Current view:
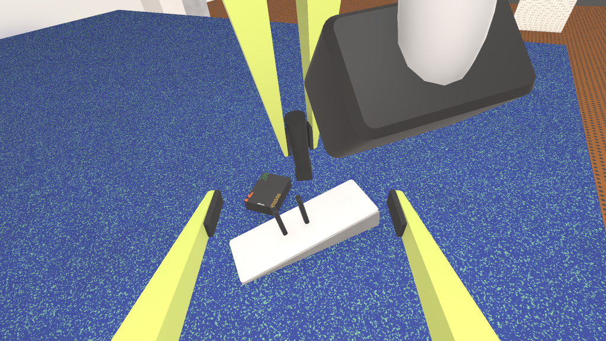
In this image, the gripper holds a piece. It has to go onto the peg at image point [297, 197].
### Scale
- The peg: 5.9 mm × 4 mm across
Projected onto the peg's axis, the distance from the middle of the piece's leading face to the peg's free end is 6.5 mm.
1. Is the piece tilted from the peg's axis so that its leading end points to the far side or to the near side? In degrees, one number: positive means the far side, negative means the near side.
2

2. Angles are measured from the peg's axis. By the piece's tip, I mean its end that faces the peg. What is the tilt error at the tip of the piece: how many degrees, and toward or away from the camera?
2° away from the camera

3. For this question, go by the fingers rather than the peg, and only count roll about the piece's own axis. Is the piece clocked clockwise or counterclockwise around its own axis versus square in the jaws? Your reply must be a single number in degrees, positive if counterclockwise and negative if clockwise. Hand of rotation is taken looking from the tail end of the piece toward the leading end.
-17

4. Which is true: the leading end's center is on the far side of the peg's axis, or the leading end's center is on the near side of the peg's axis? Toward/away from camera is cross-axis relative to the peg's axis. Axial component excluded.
far side

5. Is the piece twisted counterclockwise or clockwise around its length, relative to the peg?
clockwise

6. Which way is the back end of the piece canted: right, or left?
It's canted right.
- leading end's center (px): (304, 174)
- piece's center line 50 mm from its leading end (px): (295, 120)
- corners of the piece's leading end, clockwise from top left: (296, 168), (311, 166), (312, 179), (296, 181)
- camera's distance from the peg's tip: 20.6 cm
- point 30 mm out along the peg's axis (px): (287, 168)
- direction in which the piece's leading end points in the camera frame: [0.12, 0.69, 0.71]
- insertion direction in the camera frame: [0.21, 0.69, 0.69]
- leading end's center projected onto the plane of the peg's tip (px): (306, 179)
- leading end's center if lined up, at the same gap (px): (295, 191)
